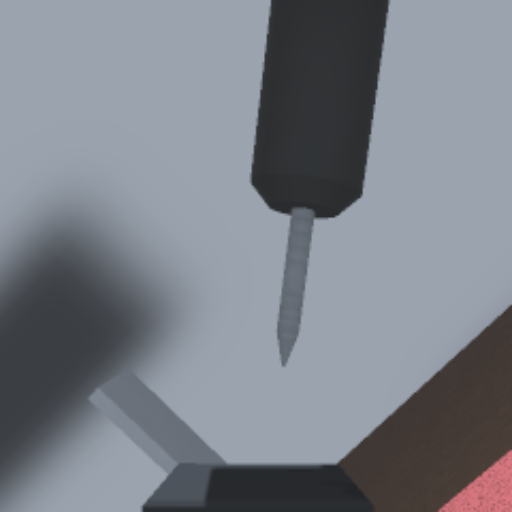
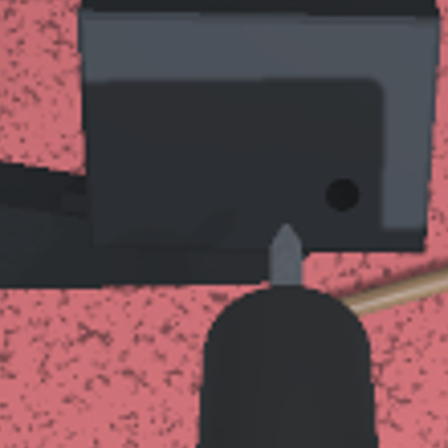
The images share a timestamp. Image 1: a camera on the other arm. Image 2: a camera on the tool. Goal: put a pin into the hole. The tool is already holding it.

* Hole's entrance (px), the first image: (299, 470)
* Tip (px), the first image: (283, 366)
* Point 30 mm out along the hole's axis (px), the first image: (302, 181)
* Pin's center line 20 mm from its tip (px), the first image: (310, 158)
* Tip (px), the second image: (286, 224)
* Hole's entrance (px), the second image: (342, 194)
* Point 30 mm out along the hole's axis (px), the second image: (361, 368)
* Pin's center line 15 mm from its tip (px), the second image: (287, 338)
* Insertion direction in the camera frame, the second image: [-0.01, -0.52, 0.86]
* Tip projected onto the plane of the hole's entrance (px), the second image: (285, 170)
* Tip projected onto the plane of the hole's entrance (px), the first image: (282, 475)
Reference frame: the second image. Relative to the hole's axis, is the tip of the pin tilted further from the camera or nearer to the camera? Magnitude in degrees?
7° nearer
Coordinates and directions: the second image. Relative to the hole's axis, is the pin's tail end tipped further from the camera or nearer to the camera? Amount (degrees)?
7° further
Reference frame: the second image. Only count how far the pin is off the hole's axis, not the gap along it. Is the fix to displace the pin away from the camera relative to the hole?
Yes
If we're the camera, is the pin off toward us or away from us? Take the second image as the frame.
toward us
